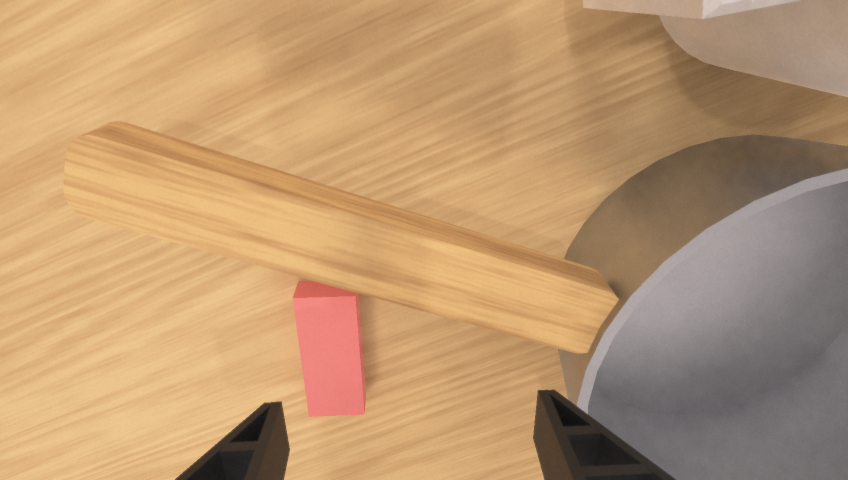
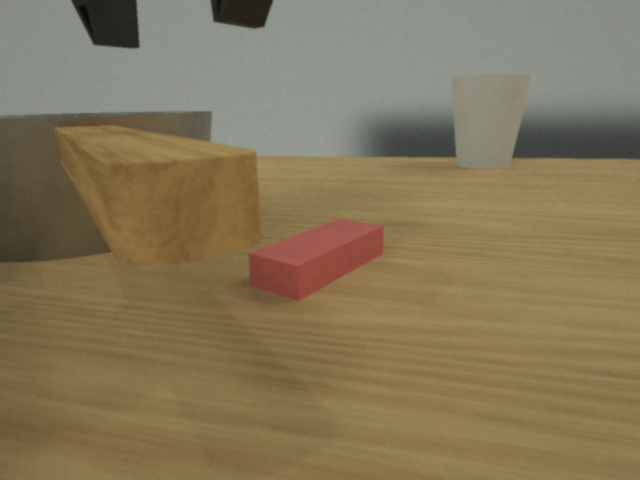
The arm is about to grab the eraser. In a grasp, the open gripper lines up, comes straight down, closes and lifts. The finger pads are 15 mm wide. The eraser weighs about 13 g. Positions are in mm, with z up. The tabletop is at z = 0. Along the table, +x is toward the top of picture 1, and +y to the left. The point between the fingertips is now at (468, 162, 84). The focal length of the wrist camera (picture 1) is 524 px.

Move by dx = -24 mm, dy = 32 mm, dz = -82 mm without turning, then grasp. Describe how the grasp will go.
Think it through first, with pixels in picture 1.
Open fingertips: (251, 318) and (403, 312)
Their height above the table: 3 mm
Way in: clear.
The fingers overlap it by 10 mm from their tips.
Width at the pads: 22 mm
Once gripped, the pads press on it head-on.
Weight: about 13 g
Center of mass: (332, 350), 14 mm horizontally from the middle of where it's gripped
The pads can hold that.
Answer: It's held firmly, and lifts cleanly.
